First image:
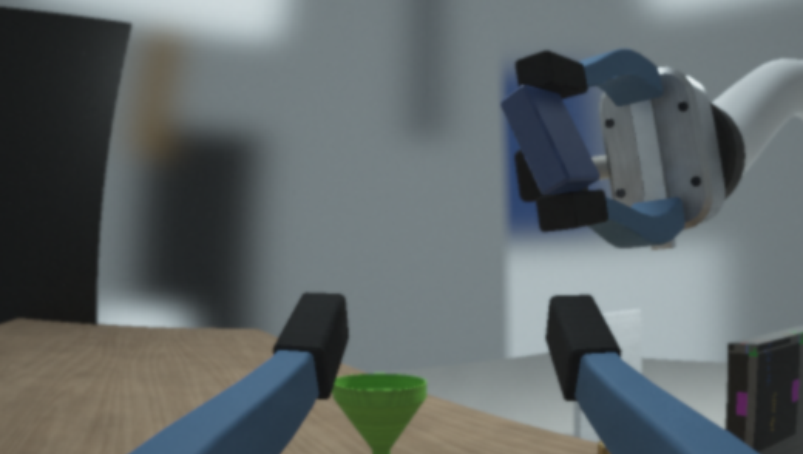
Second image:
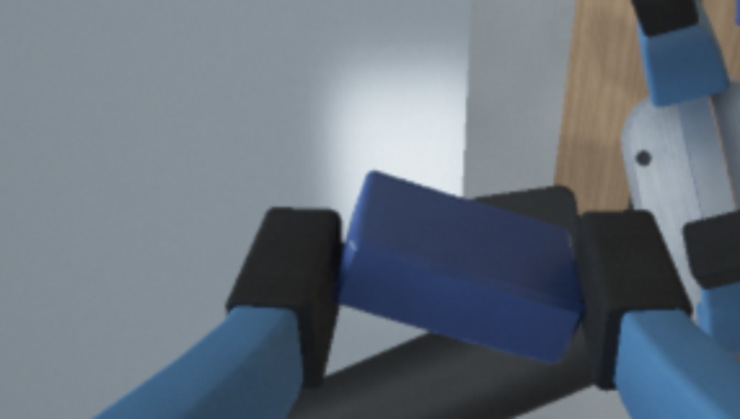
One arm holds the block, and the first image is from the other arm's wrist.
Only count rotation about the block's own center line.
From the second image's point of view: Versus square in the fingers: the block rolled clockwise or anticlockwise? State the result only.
Clockwise

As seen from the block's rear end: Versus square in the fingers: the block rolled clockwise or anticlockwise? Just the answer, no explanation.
Clockwise

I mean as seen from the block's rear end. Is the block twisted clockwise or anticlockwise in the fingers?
Clockwise
